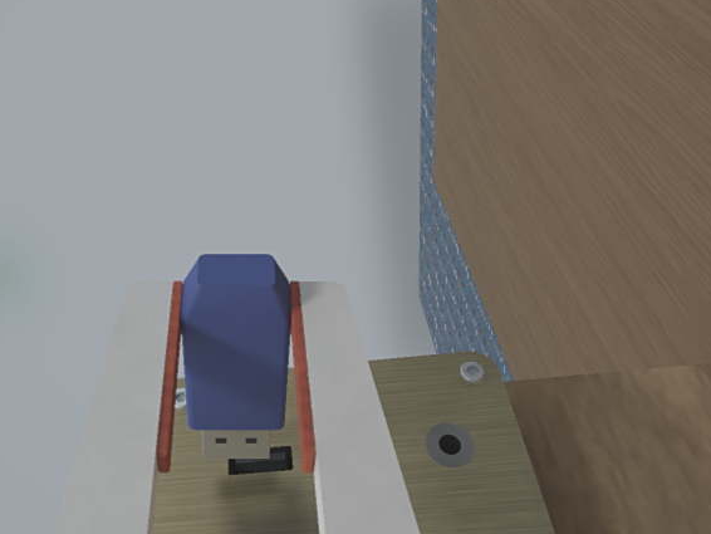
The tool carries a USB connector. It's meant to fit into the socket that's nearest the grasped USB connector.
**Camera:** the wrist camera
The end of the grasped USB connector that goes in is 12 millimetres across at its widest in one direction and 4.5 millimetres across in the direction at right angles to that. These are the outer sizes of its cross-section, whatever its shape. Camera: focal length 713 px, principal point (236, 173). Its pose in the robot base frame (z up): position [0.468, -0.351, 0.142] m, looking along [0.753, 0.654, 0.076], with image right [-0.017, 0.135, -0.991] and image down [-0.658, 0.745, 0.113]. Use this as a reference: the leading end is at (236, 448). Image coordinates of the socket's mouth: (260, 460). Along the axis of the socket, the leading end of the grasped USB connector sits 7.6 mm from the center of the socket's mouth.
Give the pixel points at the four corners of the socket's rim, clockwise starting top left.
(227, 450), (291, 445), (293, 470), (227, 475)

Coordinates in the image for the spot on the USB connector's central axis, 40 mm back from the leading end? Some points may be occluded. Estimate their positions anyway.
(236, 292)

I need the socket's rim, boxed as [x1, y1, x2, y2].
[227, 445, 293, 475]

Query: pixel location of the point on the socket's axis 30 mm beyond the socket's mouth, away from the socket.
(239, 371)

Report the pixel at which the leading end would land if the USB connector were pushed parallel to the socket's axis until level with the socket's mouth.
(241, 467)

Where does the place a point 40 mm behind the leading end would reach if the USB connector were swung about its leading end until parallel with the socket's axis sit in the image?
(199, 313)

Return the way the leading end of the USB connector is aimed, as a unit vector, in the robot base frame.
[-0.09, 0.99, 0.14]

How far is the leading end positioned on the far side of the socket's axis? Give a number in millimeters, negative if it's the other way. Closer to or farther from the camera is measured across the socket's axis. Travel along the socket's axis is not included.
-0.4

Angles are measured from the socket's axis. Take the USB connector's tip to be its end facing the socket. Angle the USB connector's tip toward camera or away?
away

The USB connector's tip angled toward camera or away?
toward

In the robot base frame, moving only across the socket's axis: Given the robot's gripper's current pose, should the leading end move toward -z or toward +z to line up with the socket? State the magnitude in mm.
-z, 3.6 mm

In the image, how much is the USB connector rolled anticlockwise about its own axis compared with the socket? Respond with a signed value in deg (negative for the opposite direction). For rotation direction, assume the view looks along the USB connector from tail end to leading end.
-0.6

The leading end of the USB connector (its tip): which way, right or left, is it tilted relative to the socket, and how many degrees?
Left, 8.8°

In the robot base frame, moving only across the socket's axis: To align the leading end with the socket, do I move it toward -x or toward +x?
+x

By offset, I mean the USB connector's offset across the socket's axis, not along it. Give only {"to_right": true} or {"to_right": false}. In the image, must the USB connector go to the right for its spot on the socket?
{"to_right": true}

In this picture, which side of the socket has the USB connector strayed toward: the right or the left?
It has strayed toward the left.

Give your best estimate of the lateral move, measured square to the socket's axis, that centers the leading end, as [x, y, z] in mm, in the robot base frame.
[1.2, 0.0, -3.6]
